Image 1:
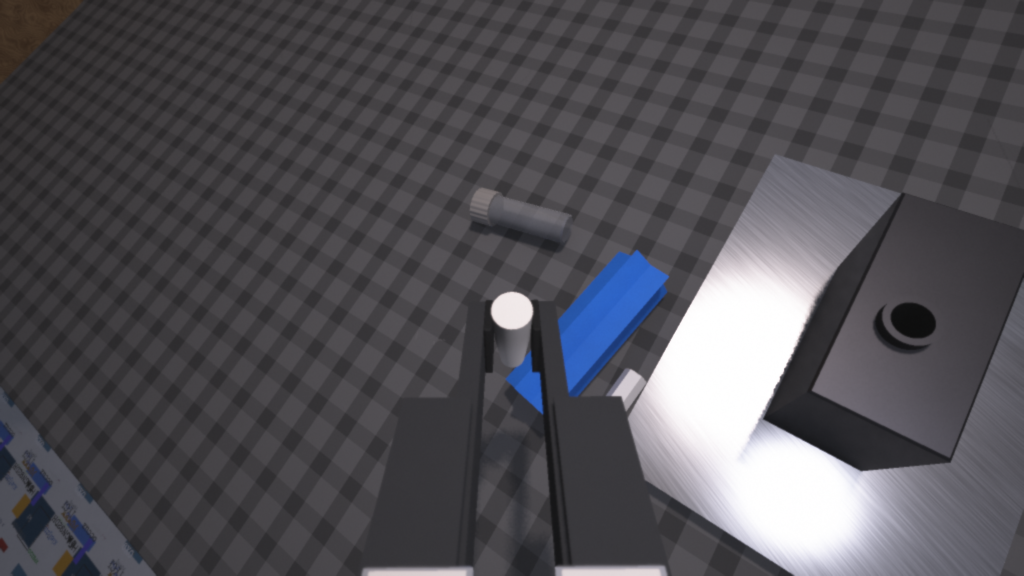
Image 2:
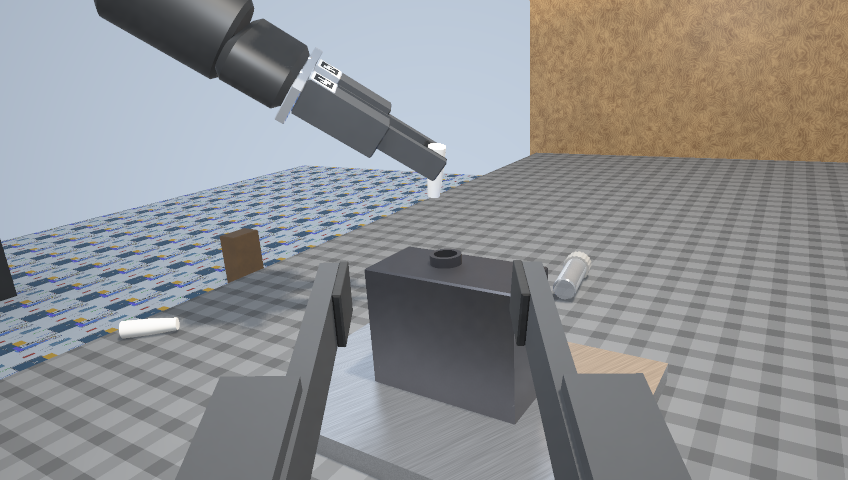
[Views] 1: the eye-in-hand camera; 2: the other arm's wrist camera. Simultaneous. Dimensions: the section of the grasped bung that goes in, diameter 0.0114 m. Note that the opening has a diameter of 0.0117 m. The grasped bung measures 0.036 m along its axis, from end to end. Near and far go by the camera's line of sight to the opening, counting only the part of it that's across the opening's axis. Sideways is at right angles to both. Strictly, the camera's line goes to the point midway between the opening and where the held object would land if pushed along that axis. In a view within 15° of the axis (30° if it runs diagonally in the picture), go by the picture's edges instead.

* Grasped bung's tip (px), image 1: [512, 356]
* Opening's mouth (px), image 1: [913, 320]
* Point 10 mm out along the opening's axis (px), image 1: [930, 309]
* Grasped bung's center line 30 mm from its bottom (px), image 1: [512, 319]
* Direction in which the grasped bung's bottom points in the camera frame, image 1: [0.00, 0.49, 0.87]
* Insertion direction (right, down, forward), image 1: [0.24, 0.38, 0.89]
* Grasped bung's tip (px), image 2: [433, 195]
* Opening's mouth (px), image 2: [445, 253]
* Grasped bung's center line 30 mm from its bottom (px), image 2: [436, 155]
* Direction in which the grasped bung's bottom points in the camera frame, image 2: [-0.06, 0.85, 0.52]
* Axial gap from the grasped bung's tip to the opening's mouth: 1.3 mm
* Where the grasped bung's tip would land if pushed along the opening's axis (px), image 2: [433, 197]
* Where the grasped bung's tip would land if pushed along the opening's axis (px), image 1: [513, 356]
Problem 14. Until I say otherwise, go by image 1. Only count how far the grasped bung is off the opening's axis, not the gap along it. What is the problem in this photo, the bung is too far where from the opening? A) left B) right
A
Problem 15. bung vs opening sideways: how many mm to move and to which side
112.0 mm, right
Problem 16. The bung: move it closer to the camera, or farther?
Farther
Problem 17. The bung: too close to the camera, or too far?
Too close
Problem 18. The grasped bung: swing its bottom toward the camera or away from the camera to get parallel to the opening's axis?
Away
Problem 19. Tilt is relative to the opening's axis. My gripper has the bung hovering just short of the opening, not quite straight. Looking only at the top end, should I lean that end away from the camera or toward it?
Toward the camera.
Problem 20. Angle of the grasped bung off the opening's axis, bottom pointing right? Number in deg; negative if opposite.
-10
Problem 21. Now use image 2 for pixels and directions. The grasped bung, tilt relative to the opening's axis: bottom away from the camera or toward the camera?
Away
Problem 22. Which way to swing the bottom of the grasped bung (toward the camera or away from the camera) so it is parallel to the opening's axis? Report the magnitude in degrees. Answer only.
Toward, 14°
